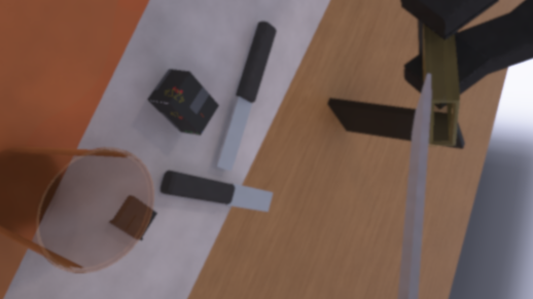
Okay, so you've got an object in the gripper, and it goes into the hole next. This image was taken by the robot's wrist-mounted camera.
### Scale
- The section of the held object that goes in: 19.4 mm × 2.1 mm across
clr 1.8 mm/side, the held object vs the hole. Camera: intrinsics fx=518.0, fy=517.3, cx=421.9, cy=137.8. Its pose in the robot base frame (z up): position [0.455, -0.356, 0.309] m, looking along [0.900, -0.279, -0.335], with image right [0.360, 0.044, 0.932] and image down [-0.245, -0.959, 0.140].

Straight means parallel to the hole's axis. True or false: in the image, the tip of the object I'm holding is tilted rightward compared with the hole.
True

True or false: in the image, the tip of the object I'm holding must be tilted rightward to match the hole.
False

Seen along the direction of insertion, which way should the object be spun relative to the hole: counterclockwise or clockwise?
It should be spun counterclockwise.

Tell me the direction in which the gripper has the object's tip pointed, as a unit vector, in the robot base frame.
[0.70, 0.68, -0.23]

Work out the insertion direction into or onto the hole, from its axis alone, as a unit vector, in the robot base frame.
[0.67, 0.67, -0.33]

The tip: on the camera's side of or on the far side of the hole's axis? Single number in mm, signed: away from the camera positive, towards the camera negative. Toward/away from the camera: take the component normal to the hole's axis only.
-18.4

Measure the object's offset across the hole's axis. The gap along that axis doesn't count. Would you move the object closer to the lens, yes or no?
No

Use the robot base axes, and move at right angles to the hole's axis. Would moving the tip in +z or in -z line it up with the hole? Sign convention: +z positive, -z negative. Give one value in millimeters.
1.9
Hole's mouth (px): [442, 125]
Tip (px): [423, 93]
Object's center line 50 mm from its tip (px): [410, 259]
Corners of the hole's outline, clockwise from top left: [434, 104], [452, 104], [449, 143], [433, 143]
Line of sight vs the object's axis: 54 degrees
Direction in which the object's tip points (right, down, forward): [0.06, -0.85, 0.52]
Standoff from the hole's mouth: 0.4 mm
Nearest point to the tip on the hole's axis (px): [442, 126]
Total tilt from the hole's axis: 6 degrees
